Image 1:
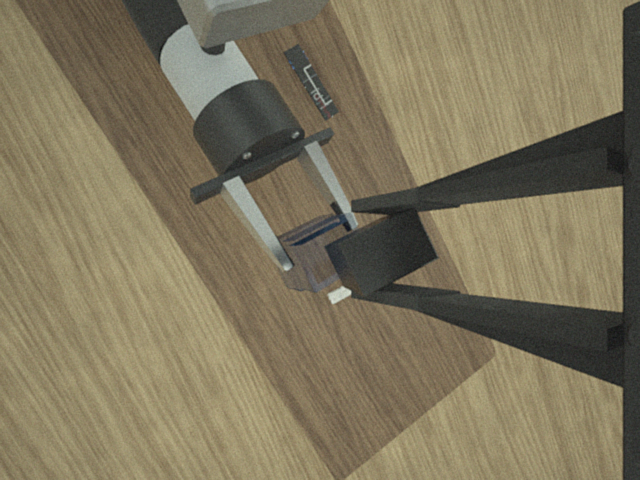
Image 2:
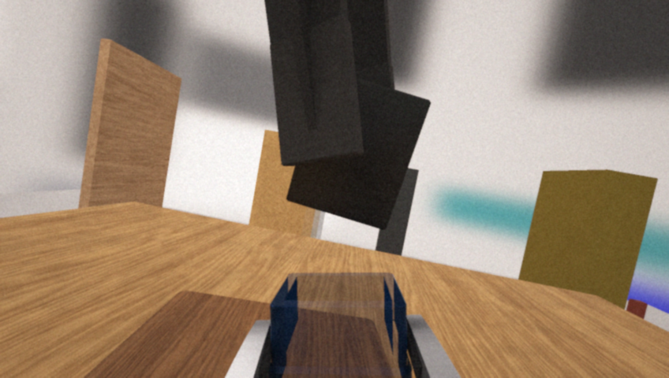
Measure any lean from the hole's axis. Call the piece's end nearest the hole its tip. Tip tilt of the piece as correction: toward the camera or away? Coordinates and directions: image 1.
As correction, the tip should be tilted 21° toward the camera.
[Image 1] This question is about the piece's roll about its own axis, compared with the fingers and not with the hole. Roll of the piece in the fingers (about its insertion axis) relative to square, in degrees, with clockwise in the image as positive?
-26°
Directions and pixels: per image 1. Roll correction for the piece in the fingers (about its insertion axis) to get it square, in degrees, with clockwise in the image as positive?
26°
